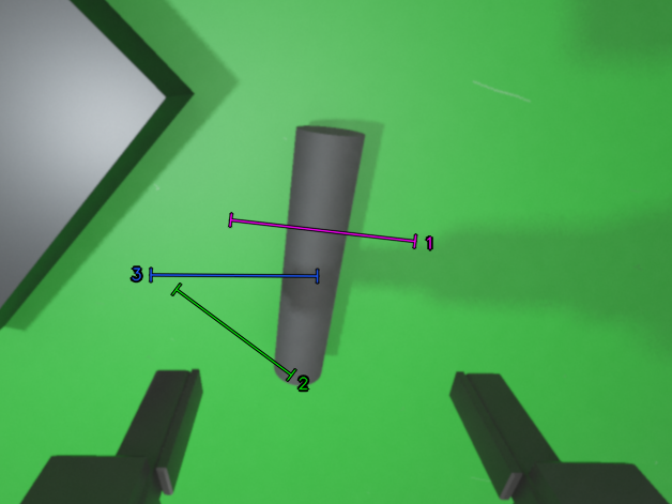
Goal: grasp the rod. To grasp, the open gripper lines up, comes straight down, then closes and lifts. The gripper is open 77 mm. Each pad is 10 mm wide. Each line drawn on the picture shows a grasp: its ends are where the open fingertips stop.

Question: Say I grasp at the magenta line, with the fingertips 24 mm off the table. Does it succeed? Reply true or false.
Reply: false
